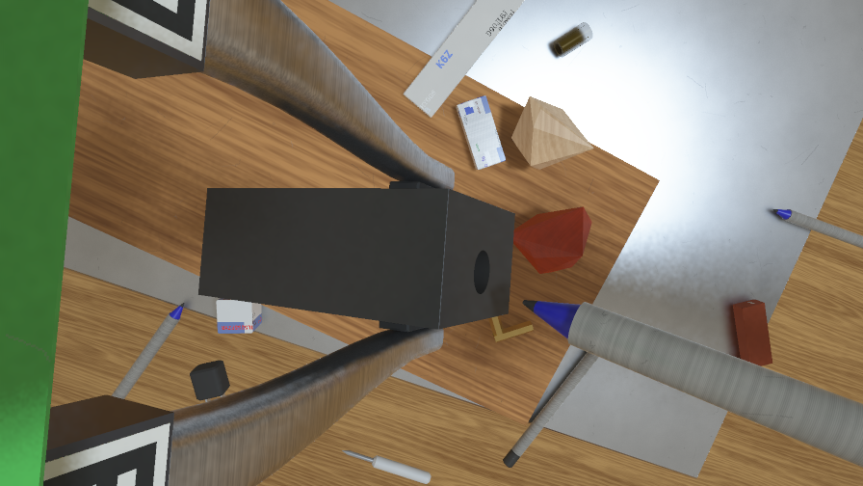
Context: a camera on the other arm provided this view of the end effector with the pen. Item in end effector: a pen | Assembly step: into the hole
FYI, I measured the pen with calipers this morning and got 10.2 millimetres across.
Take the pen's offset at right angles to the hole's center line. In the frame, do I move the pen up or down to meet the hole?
up
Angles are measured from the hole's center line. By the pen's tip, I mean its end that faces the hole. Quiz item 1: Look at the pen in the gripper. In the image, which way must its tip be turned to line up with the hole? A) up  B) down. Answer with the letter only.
B
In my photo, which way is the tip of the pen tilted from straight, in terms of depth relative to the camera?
Away from the camera
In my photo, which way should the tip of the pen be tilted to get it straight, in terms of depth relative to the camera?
Toward the camera
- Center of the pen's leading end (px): [523, 301]
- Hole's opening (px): [482, 272]
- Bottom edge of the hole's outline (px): [480, 294]
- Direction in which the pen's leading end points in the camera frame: [-0.80, -0.29, 0.52]
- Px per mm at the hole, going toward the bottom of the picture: 3.9
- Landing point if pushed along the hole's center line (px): [477, 297]
